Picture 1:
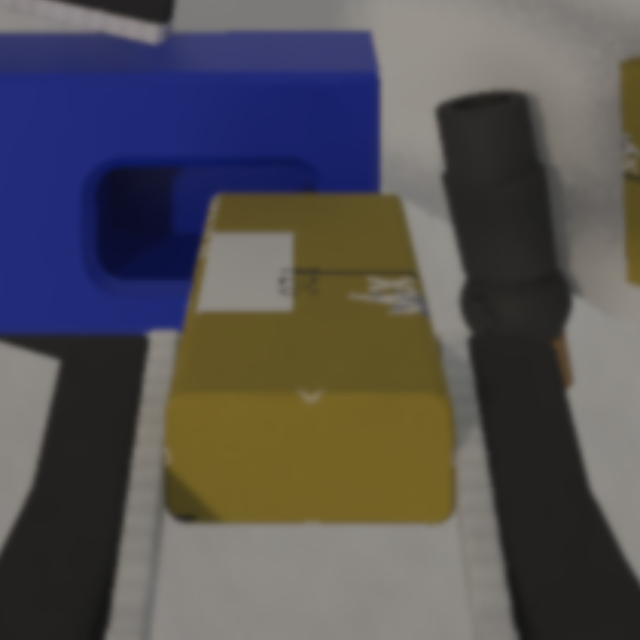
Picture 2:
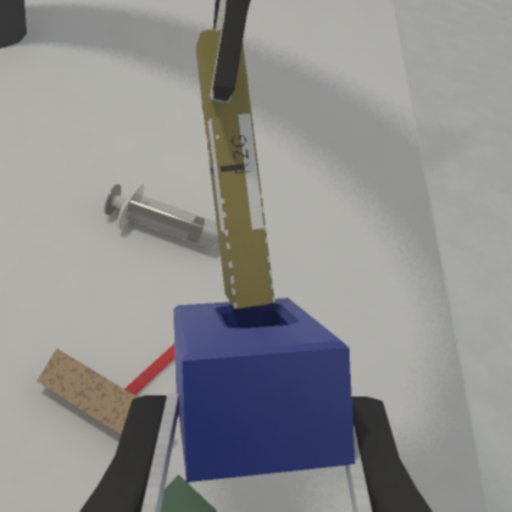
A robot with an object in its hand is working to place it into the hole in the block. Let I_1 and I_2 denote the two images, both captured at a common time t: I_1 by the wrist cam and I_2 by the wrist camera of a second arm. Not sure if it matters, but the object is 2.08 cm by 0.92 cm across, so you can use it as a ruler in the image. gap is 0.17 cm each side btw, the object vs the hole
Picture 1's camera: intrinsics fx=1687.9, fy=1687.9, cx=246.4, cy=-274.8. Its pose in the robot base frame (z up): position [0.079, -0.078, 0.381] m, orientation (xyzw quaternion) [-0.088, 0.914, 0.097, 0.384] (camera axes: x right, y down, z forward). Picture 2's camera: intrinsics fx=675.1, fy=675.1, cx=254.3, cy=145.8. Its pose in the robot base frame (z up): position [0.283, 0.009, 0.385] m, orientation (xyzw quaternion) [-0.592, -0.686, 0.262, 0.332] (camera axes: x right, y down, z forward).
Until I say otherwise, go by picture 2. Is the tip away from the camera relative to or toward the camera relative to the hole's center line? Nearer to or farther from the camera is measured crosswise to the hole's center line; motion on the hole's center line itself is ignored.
Away
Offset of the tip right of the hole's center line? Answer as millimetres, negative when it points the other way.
-1.1
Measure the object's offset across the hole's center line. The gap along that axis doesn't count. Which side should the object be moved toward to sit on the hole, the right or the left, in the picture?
right
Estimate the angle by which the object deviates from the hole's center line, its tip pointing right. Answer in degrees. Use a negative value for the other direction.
5
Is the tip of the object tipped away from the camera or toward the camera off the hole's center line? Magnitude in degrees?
1° away
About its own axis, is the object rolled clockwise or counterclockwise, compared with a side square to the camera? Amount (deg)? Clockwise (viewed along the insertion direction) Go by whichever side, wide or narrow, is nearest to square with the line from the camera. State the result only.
7° counterclockwise
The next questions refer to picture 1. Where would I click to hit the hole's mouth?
(205, 227)
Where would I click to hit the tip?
(307, 235)
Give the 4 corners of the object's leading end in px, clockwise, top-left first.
(210, 192), (403, 192), (404, 279), (210, 279)
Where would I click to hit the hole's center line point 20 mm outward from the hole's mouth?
(195, 297)
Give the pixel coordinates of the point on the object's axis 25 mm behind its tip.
(307, 306)
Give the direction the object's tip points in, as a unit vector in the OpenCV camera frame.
[0.03, 0.04, 1.00]
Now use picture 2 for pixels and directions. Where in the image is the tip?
(248, 299)
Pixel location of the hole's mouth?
(254, 314)
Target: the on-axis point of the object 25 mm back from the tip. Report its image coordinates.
(235, 191)
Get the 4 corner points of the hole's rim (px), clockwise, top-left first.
(219, 306), (273, 302), (295, 323), (231, 328)
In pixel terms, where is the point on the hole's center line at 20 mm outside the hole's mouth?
(250, 220)
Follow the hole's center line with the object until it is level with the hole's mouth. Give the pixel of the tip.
(249, 305)
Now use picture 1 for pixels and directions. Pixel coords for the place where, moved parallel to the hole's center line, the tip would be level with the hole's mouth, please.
(306, 230)
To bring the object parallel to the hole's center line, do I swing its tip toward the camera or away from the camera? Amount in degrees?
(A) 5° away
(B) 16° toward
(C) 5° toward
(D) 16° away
C
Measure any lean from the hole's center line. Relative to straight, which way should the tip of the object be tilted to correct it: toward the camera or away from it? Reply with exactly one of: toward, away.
toward
